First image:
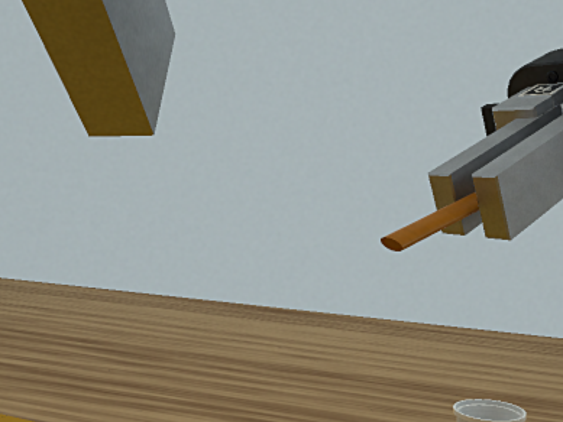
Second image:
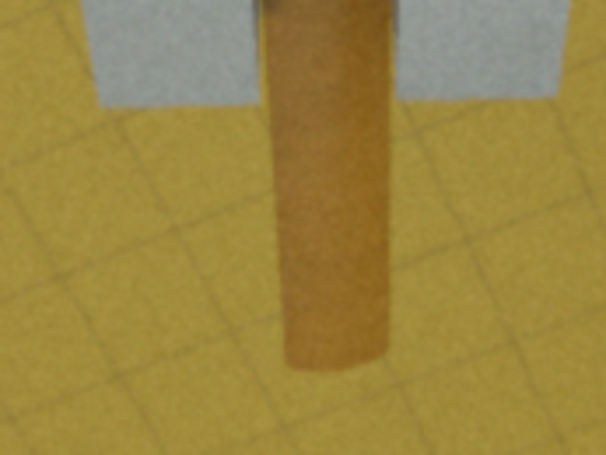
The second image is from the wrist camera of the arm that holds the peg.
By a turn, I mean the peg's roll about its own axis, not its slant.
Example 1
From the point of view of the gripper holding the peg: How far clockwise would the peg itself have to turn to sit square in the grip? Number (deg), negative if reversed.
+12
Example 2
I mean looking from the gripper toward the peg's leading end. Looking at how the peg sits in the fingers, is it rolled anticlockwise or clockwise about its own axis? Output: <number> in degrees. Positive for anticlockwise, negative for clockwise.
+12
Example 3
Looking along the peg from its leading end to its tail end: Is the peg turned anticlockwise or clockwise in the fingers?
Clockwise
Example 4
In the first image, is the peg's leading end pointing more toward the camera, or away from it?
Toward
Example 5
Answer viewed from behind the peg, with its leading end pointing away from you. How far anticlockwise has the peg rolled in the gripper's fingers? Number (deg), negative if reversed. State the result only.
+12
